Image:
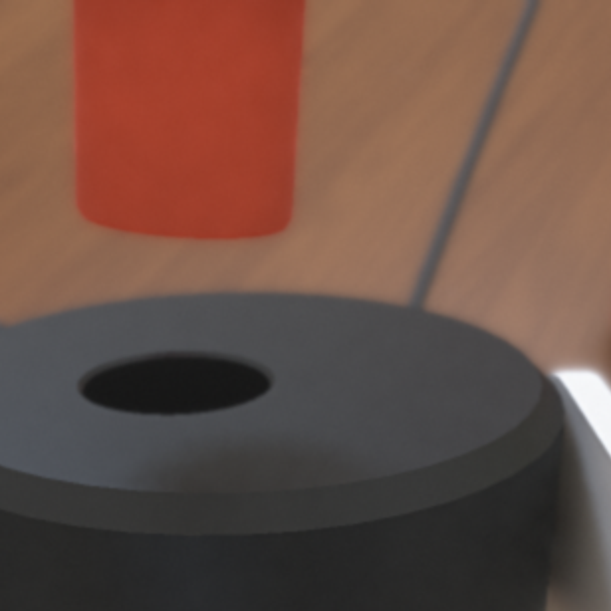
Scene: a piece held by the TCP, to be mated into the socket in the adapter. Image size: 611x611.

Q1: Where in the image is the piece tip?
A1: (185, 219)

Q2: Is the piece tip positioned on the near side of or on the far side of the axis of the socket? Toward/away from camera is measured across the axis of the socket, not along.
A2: near side

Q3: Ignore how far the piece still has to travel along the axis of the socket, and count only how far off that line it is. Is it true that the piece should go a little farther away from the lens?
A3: Yes

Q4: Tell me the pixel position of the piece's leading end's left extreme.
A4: (80, 213)

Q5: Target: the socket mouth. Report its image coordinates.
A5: (177, 380)

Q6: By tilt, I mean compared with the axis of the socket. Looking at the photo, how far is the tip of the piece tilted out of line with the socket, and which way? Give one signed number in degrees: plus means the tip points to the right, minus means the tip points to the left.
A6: -4°

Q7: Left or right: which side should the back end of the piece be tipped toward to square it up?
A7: Left

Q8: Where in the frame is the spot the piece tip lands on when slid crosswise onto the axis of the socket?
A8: (166, 196)

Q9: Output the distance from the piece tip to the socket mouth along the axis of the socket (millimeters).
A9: 16.1 mm

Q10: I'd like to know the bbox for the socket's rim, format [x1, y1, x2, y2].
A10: [82, 352, 269, 413]

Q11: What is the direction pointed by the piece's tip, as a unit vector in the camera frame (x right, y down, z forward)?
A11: [-0.09, 0.92, 0.38]

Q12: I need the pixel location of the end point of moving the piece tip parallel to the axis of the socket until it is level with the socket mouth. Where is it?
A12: (195, 418)

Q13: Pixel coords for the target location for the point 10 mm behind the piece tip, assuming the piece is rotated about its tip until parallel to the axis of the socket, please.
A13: (178, 79)

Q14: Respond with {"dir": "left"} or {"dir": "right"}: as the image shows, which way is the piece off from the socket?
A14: {"dir": "right"}

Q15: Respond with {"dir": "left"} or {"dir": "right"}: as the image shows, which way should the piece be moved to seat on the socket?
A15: {"dir": "left"}
